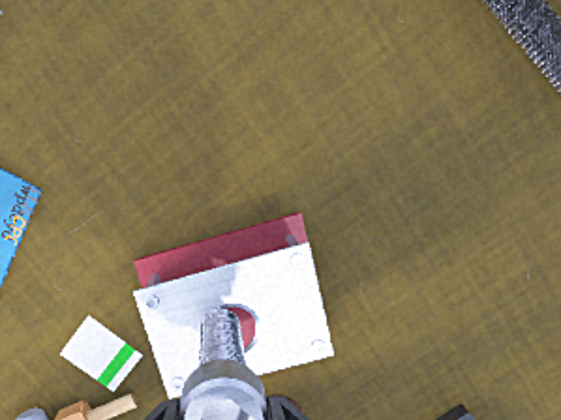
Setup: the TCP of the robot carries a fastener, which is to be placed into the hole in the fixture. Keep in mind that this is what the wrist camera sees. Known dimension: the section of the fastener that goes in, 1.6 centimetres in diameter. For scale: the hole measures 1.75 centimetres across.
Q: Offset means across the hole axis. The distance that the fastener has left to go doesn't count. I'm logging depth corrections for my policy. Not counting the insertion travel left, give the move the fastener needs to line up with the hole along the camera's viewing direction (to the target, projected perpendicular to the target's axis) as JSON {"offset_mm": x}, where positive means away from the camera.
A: {"offset_mm": 1}
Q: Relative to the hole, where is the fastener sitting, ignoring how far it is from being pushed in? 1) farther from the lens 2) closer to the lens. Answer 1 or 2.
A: 2
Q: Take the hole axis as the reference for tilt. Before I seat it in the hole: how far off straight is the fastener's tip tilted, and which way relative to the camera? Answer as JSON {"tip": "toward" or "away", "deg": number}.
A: {"tip": "toward", "deg": 1.8}
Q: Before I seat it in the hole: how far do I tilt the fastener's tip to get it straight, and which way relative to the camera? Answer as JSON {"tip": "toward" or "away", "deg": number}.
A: {"tip": "away", "deg": 1.8}
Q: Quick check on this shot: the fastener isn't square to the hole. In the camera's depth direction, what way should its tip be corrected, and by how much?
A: Away from the camera, 1.8°
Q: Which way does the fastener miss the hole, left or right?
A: left
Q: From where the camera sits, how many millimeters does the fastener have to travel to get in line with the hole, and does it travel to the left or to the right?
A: 5 mm, to the right
